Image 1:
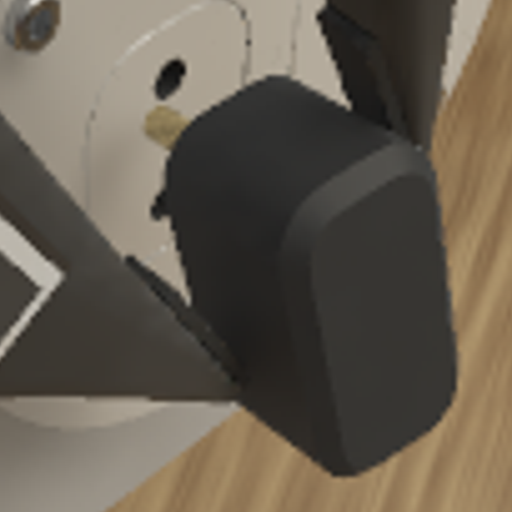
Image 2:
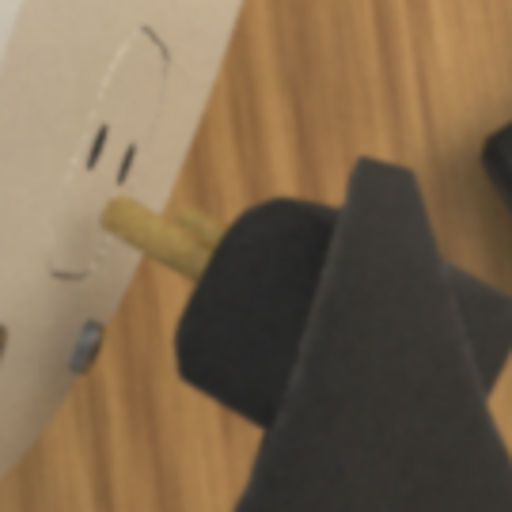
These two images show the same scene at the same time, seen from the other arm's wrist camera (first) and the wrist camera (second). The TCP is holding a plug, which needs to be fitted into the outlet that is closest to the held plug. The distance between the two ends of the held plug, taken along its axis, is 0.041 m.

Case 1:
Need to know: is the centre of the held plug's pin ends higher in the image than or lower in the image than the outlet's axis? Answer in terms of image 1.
Lower
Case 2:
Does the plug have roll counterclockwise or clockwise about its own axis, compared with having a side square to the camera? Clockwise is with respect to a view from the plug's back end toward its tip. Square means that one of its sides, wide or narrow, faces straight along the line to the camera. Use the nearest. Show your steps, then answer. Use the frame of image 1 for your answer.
Across its tip, its midline runs from [160, 196] to [187, 180]
Square to the camera, that would run from [164, 203] to [182, 173]
So it's rolled about 35° clockwise
Final answer: Clockwise
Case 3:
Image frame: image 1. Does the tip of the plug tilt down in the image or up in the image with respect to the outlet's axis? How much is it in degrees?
Down, 1°
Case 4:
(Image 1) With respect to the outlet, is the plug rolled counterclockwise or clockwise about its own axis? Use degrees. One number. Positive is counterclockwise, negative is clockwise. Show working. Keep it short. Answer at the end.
Across its tip, its midline runs from [160, 196] to [187, 180]
Matched to the outlet, that would run from [159, 195] to [187, 182]
So it's rolled about 7° counterclockwise
Final answer: 7
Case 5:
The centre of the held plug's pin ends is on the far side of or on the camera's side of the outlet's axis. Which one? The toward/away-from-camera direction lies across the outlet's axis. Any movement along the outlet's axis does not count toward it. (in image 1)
Camera's side
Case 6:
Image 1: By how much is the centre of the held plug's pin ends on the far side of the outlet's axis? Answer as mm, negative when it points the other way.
-2.8
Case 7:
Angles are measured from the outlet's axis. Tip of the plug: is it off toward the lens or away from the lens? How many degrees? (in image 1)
Away from the lens, 17°
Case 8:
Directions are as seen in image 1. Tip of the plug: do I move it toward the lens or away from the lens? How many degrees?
Toward the lens, 17°
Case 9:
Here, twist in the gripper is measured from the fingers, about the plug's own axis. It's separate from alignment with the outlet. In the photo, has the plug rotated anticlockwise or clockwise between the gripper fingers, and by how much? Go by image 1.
It has rotated 26° clockwise between the fingers.
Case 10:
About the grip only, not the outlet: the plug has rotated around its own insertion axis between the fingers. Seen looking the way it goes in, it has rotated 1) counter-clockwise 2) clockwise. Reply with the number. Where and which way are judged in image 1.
2
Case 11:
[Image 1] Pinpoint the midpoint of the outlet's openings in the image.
[167, 142]
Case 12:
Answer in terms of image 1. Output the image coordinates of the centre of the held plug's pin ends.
[173, 188]
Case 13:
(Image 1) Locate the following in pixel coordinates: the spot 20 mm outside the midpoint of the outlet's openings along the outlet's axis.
[285, 223]
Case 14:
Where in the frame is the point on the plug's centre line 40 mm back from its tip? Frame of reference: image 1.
[381, 325]
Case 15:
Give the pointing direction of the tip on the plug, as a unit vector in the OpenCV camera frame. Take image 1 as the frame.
[-0.58, -0.54, 0.61]
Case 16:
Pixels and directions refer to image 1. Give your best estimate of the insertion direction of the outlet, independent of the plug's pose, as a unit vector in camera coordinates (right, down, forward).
[-0.72, -0.59, 0.36]
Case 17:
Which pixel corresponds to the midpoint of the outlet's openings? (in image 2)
[112, 156]
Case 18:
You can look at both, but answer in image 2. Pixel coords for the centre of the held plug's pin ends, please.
[147, 215]
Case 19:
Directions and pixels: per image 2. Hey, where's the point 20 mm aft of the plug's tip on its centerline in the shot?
[293, 299]
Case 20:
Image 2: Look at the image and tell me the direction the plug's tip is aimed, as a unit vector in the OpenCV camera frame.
[-0.86, -0.42, 0.30]
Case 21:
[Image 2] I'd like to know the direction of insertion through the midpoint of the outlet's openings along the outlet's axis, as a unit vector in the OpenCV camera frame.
[-0.95, -0.32, 0.03]
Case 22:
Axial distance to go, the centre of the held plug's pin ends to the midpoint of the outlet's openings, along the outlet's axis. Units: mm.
5.9 mm
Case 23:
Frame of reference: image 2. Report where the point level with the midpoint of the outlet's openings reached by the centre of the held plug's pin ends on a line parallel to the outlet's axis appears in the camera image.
[98, 198]
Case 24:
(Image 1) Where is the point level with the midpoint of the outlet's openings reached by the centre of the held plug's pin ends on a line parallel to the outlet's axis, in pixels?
[139, 164]
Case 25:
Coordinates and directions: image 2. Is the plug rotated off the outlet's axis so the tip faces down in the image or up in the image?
Up
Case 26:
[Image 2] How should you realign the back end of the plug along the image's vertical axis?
Tilt it up
